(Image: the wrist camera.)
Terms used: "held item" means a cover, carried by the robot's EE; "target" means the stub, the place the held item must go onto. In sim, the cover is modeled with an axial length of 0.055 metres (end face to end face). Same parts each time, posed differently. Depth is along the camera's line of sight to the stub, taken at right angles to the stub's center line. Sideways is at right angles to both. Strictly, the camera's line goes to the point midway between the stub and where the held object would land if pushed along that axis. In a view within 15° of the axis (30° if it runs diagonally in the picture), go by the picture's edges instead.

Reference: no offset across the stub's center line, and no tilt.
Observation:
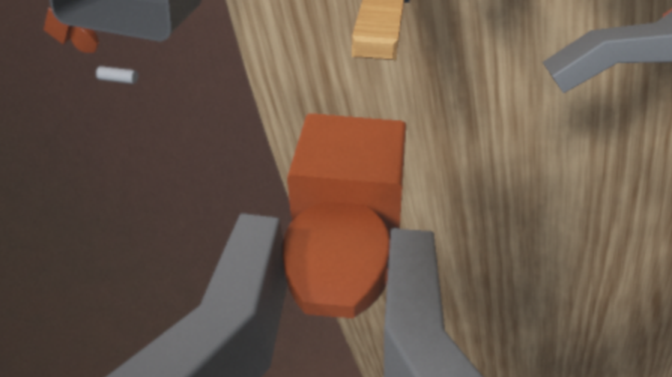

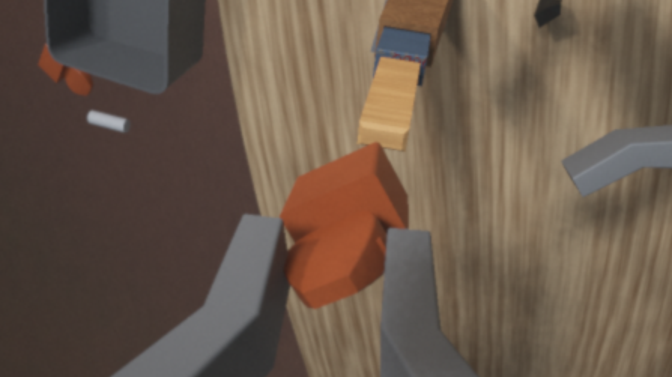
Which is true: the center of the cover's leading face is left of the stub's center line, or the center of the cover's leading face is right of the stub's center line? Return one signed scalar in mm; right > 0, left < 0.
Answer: -5.0

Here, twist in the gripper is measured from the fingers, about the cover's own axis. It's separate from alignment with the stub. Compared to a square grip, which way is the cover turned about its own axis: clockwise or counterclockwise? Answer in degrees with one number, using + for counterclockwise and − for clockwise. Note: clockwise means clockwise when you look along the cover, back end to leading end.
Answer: +30

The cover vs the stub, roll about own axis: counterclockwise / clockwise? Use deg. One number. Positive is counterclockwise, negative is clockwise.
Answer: +34

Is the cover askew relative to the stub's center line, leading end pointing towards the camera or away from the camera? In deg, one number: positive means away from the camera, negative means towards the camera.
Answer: +14
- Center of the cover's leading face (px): (352, 188)

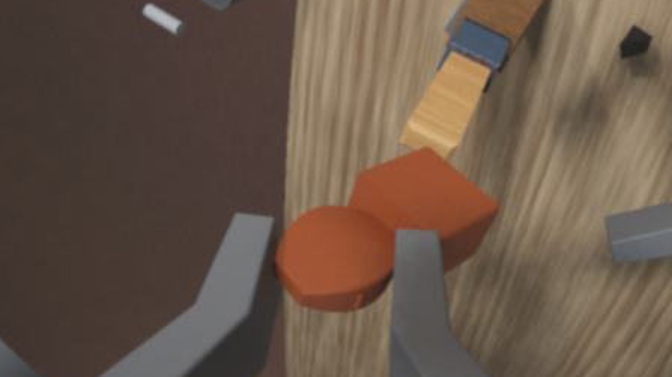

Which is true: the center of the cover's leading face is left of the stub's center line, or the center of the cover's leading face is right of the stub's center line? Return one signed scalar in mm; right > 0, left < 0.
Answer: +12.4

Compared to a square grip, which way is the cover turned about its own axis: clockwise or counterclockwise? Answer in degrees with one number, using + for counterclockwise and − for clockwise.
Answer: -19

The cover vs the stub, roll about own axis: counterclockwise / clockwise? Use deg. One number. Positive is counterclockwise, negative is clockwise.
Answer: +3

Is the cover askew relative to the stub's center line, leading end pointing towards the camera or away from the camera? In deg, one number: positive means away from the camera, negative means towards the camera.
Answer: +2
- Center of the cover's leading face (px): (450, 201)

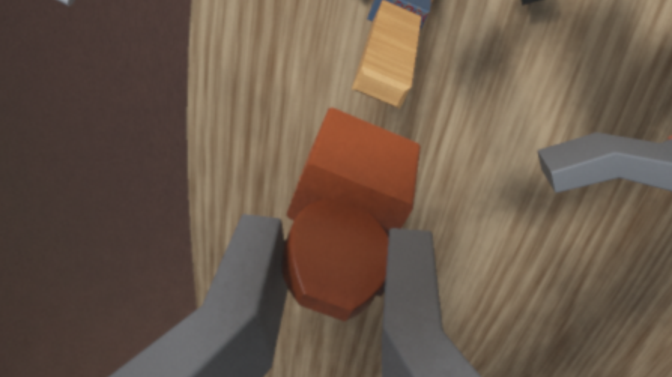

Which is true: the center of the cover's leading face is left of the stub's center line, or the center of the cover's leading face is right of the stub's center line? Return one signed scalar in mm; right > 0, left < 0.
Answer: -1.0

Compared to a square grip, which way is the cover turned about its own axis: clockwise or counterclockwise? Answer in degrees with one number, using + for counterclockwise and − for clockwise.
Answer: -20

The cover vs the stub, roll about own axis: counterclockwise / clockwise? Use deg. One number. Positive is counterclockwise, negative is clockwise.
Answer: 0

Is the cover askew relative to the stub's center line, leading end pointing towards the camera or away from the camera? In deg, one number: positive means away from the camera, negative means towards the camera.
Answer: 0
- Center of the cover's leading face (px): (363, 151)

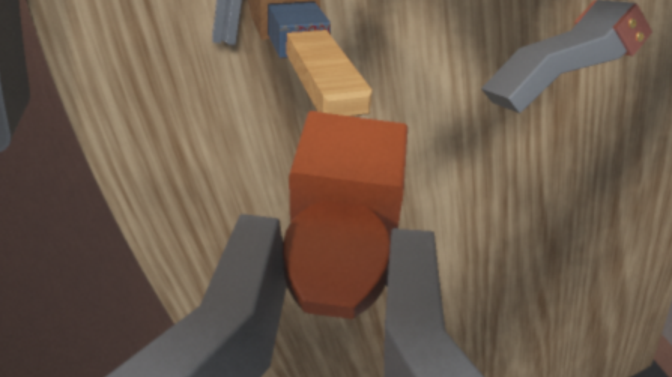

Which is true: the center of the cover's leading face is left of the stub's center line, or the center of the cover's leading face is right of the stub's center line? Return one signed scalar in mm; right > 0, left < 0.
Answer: -4.4

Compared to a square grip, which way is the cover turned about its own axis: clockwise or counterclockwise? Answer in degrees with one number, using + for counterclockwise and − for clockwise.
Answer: -4

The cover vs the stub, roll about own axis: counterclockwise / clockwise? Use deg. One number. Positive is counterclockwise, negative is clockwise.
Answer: -1
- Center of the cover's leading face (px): (355, 145)

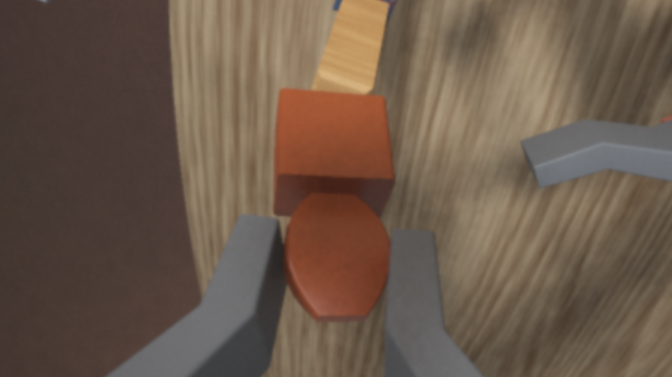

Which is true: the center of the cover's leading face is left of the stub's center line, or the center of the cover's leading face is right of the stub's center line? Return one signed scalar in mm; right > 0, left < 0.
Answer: -1.6

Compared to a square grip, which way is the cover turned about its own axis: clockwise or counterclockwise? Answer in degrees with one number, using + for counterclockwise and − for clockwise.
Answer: -12

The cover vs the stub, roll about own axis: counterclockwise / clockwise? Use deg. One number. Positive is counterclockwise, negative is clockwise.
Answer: +7

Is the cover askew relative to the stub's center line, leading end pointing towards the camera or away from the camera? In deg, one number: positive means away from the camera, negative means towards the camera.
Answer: -12
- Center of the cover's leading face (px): (328, 115)

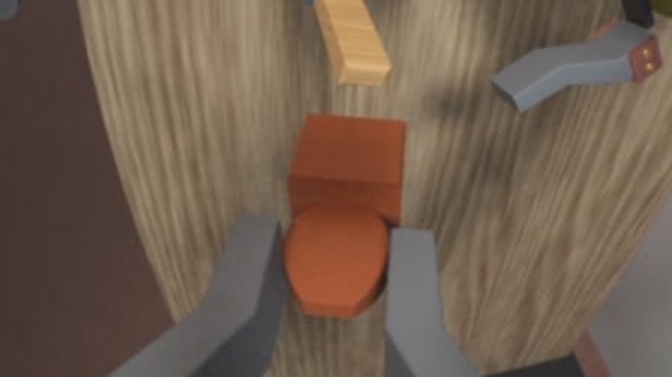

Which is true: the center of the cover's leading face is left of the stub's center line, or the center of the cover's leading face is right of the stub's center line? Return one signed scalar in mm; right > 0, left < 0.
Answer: -9.5

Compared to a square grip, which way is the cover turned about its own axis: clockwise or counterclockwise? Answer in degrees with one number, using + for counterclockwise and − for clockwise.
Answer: 0

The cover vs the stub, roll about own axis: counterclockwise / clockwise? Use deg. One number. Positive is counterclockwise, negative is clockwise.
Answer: +14

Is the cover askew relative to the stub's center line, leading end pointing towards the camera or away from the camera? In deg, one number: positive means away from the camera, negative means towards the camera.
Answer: +11
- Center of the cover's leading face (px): (355, 145)

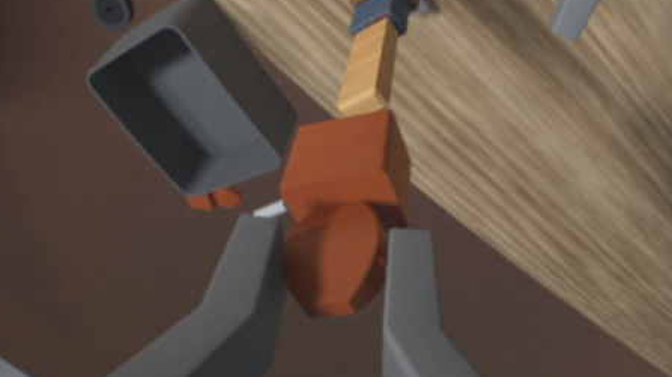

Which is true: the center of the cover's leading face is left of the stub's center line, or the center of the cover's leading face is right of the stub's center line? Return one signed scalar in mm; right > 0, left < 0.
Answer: 0.0

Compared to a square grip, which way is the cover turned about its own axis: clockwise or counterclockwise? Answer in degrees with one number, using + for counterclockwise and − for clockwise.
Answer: +19

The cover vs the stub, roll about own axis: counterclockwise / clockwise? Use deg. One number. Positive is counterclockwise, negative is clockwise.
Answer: -16

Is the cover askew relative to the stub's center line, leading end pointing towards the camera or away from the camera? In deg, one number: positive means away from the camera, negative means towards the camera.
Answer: 0
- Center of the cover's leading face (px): (355, 145)
